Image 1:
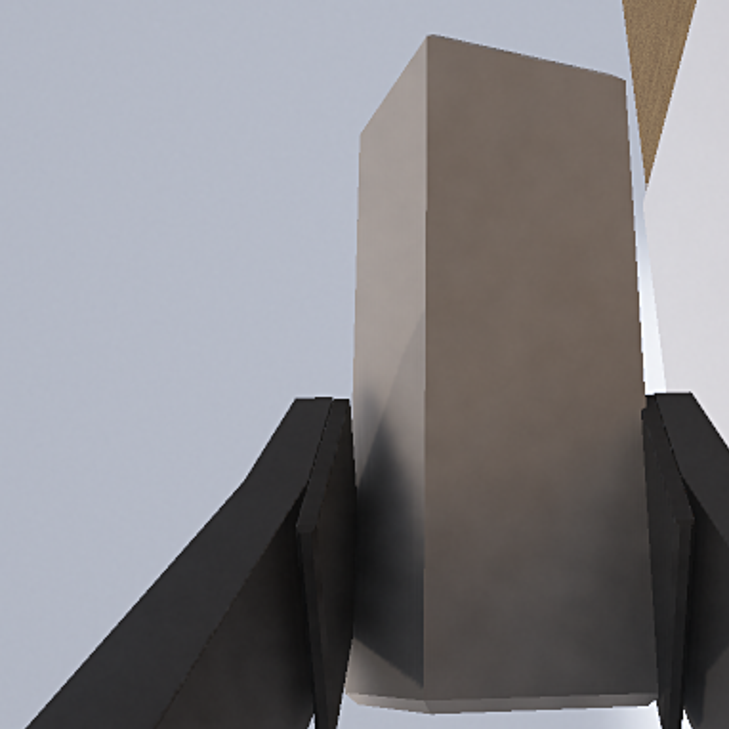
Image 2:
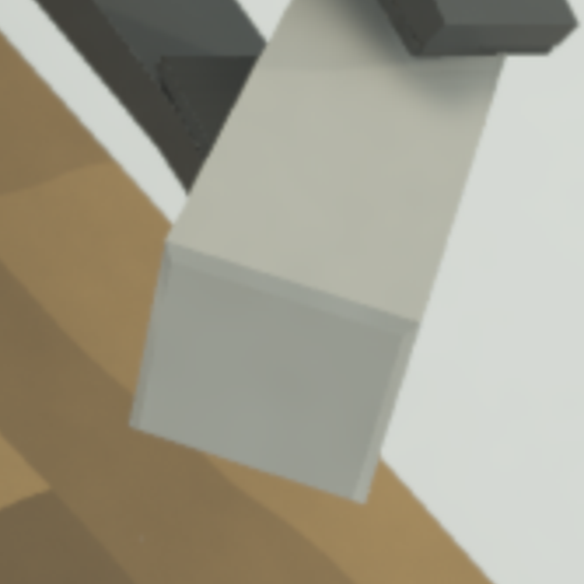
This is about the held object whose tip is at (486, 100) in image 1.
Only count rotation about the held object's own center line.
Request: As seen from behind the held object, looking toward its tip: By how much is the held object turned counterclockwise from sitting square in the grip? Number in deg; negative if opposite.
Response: -24
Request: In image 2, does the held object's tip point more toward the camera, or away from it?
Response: toward
